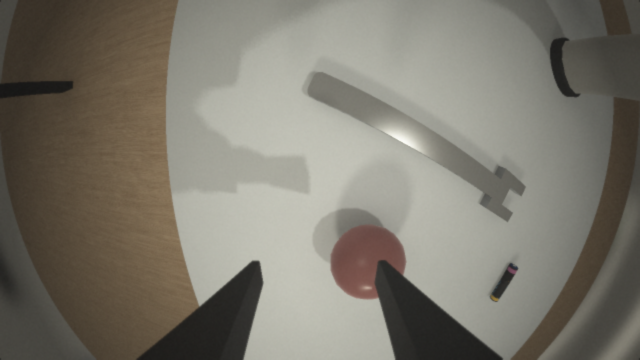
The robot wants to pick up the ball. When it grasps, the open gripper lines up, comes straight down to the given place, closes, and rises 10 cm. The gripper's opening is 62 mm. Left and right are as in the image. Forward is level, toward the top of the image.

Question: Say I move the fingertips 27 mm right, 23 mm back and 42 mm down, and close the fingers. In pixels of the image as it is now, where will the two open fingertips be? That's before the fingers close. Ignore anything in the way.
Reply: (313, 262) and (394, 259)

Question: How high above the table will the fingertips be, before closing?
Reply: 64 mm

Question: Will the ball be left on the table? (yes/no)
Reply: yes
